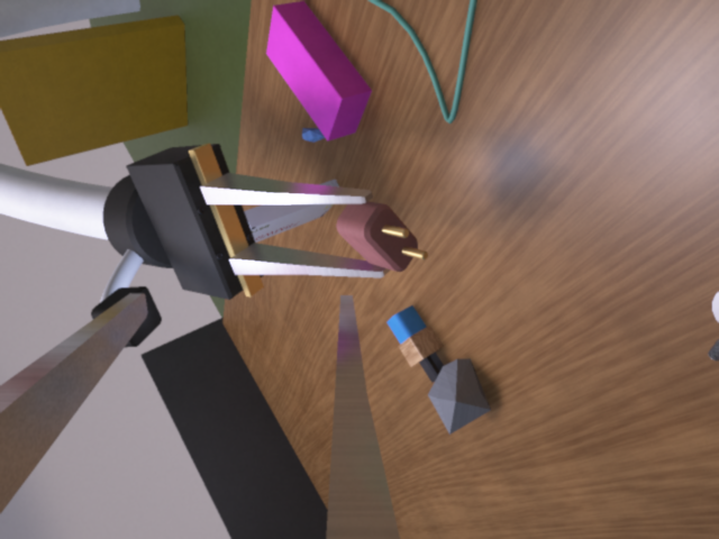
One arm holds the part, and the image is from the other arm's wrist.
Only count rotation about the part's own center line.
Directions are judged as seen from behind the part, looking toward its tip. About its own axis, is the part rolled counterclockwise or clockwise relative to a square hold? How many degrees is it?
29° clockwise

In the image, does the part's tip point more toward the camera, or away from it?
toward

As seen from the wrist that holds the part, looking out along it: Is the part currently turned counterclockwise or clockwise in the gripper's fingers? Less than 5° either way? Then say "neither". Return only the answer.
clockwise

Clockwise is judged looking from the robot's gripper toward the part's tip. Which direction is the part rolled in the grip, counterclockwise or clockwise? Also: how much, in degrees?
29° clockwise
